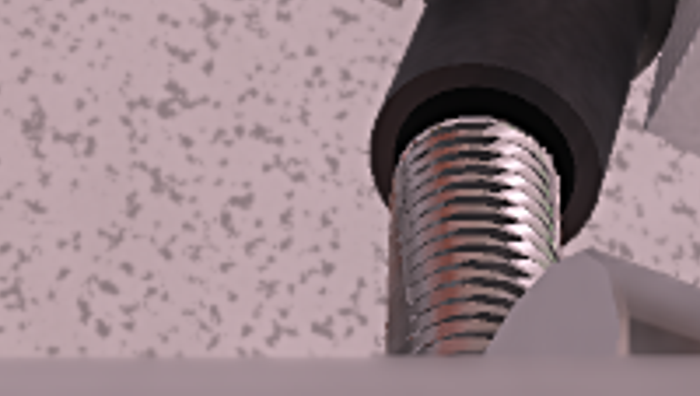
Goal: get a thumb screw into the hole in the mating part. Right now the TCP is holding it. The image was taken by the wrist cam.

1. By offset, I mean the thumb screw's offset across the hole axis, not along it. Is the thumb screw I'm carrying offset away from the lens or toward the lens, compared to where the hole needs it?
It's offset toward the lens.
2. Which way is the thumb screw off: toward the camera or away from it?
Toward the camera, 0.8 mm.
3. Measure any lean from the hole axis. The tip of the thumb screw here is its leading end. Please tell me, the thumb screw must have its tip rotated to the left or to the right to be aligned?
To the right.
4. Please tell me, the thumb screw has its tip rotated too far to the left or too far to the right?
Too far to the left.
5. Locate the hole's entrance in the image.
(484, 166)
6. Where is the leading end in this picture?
(474, 183)
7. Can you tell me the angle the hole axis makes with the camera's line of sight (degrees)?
34°
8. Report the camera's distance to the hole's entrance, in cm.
16.4 cm
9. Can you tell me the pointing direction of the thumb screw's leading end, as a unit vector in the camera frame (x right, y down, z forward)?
[0.00, -0.51, 0.86]
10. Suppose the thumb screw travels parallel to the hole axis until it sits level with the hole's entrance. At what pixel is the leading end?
(485, 154)
